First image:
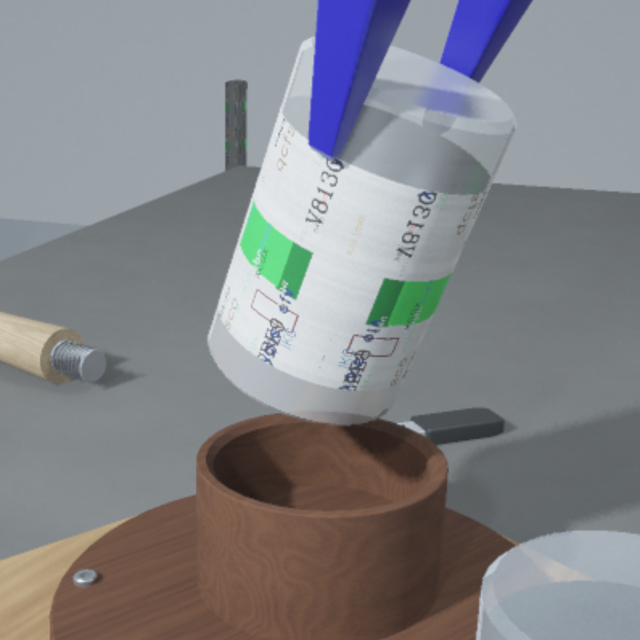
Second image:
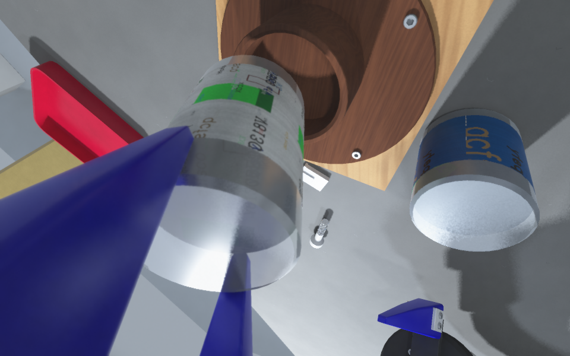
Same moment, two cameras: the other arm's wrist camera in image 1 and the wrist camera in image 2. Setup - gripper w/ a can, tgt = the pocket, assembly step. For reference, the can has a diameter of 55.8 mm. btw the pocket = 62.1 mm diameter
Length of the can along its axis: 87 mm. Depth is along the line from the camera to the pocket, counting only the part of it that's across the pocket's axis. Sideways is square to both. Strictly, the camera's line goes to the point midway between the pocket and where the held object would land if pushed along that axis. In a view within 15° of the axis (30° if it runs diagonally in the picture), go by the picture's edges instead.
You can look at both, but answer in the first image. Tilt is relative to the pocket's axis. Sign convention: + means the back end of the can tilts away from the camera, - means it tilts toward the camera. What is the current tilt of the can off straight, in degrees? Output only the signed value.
-11.2
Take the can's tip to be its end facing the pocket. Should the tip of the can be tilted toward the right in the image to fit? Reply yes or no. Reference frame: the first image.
yes
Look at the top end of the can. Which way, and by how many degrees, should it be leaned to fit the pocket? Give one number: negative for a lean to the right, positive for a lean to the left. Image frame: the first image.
+16.9°
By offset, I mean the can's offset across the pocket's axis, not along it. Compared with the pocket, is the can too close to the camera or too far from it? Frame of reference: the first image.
Too far
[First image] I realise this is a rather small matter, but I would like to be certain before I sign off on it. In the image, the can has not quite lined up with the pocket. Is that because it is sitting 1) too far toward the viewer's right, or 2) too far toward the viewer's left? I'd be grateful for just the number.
2
